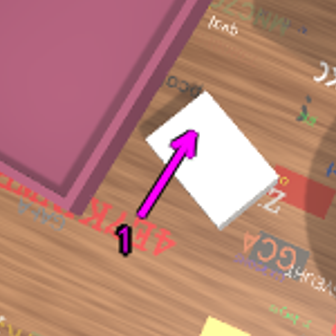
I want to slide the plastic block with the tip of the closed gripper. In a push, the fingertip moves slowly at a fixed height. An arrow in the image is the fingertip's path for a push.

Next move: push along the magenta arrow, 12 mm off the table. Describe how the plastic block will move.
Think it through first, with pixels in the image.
The push goes from (141, 214) to (192, 134).
In the image, it goes mostly up.
The center of mass is at (213, 162).
The push's line passes left of the center of mass.
Pushing up, left of the center of mass, turns it clockwise.
Answer: It slides, and turns clockwise by about 35° (seen from above).
